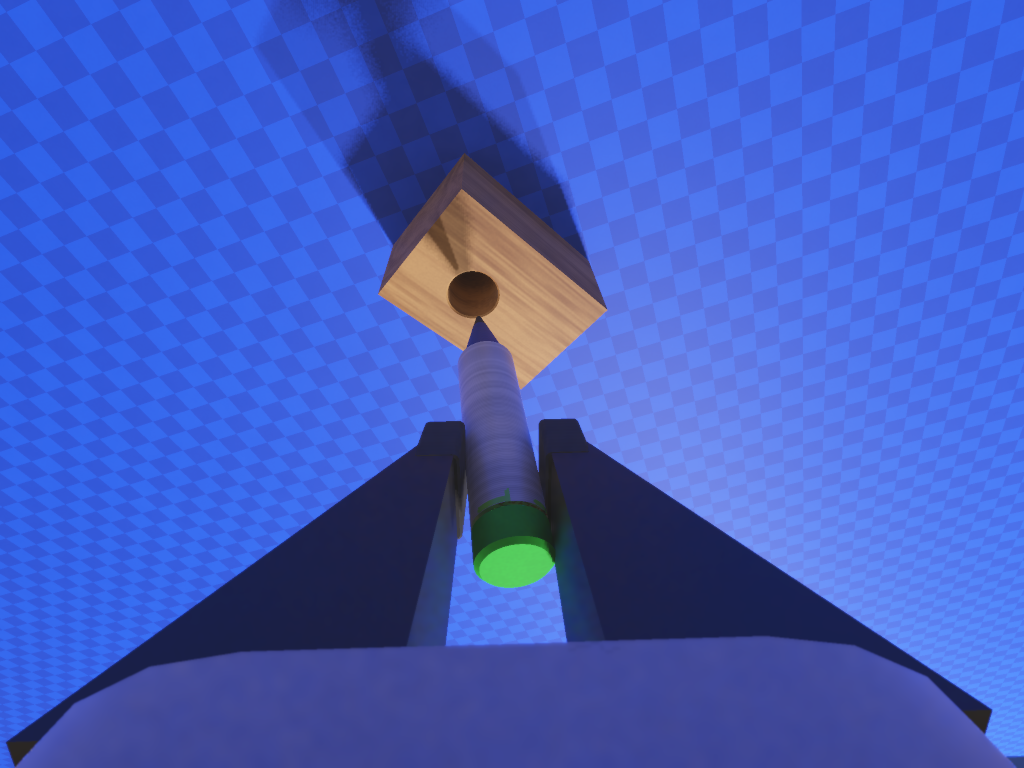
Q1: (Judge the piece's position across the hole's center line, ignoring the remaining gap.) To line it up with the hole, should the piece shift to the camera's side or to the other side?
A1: the camera's side
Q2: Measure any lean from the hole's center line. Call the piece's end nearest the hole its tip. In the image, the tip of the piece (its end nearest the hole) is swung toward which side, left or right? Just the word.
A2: left
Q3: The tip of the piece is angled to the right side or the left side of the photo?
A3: It is angled to the left side.
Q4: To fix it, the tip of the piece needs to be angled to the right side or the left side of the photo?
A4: It needs to be angled to the right side.
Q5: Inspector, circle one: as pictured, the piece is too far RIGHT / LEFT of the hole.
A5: Right
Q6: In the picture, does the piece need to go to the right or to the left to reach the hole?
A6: It needs to go to the left.
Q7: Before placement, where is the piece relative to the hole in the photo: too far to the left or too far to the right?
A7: It's too far to the right.
